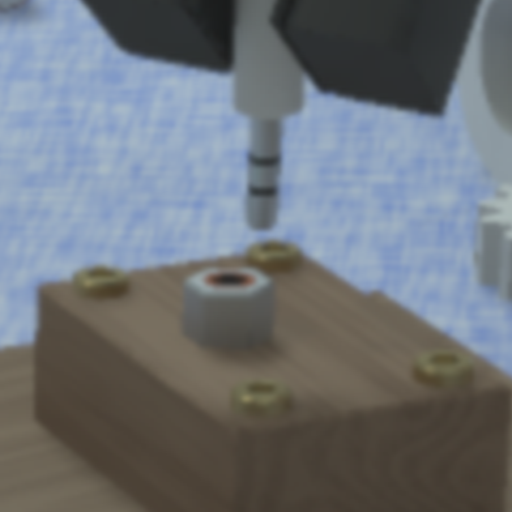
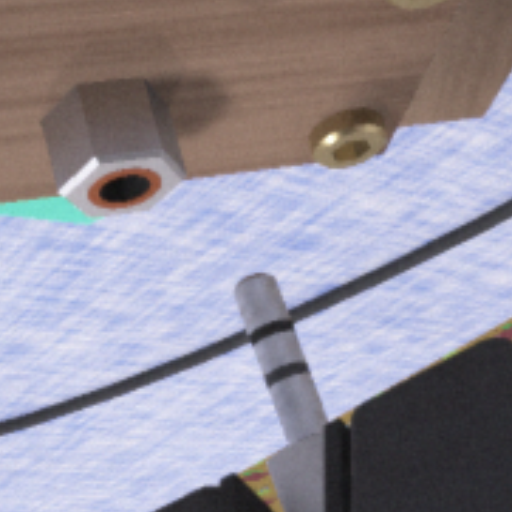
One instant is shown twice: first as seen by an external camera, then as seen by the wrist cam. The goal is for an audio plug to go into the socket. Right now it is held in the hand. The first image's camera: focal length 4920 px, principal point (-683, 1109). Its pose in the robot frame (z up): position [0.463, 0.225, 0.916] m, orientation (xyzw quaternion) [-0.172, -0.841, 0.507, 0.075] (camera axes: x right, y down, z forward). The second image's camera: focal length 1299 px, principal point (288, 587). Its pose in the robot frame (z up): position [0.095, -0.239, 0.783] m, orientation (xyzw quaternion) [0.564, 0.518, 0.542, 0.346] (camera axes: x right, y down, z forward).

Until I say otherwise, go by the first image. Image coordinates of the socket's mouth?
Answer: (229, 280)
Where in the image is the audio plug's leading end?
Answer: (261, 226)
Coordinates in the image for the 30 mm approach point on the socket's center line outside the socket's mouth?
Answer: (240, 13)
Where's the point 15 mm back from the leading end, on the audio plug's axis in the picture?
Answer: (268, 96)
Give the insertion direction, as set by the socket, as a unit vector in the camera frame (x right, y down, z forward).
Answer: [0.05, 0.88, 0.47]
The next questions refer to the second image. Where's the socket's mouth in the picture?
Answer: (124, 188)
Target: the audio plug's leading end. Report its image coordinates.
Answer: (252, 279)
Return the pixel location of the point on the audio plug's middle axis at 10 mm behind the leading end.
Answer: (295, 398)
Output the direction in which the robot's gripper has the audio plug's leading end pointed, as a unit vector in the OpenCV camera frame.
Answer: [-0.34, -0.94, 0.11]
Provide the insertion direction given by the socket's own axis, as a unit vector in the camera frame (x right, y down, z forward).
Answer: [-0.25, -0.95, 0.17]
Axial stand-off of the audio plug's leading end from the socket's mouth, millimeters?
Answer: 8.7 mm
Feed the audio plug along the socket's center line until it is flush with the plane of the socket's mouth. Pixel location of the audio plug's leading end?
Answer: (224, 179)
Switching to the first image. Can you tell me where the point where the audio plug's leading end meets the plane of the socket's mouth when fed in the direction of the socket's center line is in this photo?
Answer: (257, 302)
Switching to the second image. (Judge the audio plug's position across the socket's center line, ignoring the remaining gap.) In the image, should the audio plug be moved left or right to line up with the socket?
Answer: Left
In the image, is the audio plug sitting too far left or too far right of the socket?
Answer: Right
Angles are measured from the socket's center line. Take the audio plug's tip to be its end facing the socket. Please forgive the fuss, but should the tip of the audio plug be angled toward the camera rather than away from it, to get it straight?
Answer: No
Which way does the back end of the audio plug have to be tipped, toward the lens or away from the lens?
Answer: Toward the lens
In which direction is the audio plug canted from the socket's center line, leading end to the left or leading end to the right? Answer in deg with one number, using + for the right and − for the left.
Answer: -5
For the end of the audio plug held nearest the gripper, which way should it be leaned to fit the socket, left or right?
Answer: left
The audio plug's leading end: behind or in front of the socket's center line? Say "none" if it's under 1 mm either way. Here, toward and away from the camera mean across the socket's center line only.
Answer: Behind
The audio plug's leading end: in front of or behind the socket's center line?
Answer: Behind
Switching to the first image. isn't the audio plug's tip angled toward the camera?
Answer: no
